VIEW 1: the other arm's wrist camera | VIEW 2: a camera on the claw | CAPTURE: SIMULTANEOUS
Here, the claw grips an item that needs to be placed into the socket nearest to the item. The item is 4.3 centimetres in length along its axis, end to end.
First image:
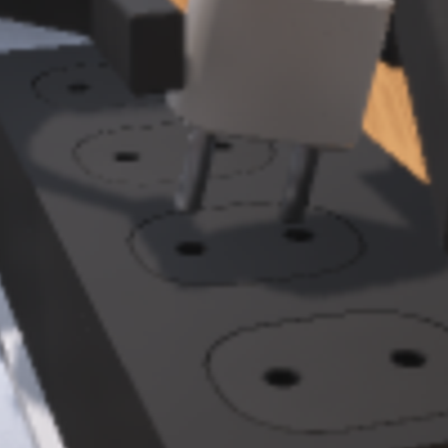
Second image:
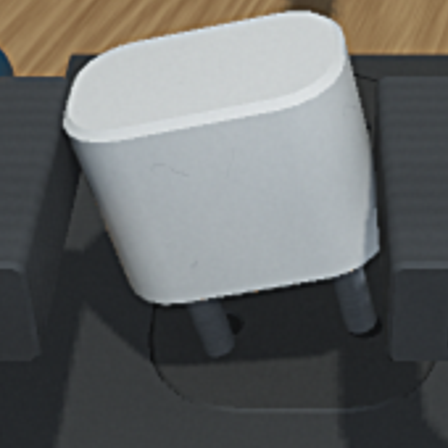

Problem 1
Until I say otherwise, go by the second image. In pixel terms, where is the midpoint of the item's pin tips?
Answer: (290, 335)
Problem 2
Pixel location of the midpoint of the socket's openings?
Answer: (294, 323)
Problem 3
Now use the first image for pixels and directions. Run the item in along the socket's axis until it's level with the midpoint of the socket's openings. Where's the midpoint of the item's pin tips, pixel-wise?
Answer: (239, 229)
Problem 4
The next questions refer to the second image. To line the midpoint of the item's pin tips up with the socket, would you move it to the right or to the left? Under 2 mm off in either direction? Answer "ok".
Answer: ok
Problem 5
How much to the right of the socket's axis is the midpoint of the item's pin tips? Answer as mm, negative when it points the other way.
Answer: -0.5
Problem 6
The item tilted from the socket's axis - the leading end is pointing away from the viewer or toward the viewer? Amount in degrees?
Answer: 2° toward
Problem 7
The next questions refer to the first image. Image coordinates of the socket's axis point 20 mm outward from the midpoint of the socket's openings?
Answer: (245, 129)
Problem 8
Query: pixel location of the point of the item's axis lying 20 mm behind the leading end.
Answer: (265, 105)
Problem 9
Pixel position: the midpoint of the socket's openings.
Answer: (245, 241)
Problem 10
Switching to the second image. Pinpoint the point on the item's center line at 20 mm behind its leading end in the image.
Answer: (251, 221)
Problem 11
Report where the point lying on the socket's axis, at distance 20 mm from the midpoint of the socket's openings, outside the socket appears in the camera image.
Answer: (293, 211)
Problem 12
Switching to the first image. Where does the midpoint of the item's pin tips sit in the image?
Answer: (239, 215)
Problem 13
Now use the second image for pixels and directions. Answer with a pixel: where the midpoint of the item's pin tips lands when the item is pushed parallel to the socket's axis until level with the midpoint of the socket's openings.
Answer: (290, 349)
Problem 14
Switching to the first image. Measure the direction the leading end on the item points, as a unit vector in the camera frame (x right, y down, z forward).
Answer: [-0.21, 0.95, 0.22]
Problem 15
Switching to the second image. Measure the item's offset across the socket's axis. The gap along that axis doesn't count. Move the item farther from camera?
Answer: Yes
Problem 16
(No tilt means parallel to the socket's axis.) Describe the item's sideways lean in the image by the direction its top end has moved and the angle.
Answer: Left, 13°
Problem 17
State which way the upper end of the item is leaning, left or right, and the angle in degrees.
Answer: Left, 13 degrees
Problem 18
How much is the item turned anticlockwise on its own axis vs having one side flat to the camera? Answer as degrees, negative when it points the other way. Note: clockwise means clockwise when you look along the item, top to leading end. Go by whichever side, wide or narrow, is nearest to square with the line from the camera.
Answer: -14
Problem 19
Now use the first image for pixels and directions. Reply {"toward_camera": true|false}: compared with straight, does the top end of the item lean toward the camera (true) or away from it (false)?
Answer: {"toward_camera": false}
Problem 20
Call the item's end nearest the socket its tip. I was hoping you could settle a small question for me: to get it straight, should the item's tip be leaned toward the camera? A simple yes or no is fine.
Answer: No
